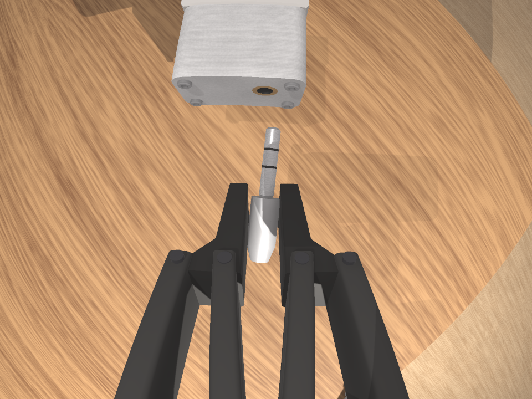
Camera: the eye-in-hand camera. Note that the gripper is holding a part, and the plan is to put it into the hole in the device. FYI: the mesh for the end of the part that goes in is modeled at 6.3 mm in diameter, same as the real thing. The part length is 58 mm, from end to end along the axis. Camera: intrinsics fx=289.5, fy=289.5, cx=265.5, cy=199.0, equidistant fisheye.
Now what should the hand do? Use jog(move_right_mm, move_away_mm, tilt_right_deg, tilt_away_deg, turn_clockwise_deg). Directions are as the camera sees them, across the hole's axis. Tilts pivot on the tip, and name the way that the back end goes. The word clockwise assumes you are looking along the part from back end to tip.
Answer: jog(-4.4, -7.8, 3, -6, 0)
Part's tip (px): (273, 128)
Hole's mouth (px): (264, 90)
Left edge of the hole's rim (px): (256, 90)
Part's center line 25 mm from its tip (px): (267, 185)
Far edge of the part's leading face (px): (273, 128)
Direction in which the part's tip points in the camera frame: [0.11, -0.99, -0.08]
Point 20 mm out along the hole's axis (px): (262, 137)
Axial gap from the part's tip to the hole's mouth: 13.9 mm
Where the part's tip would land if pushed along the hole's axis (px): (275, 98)
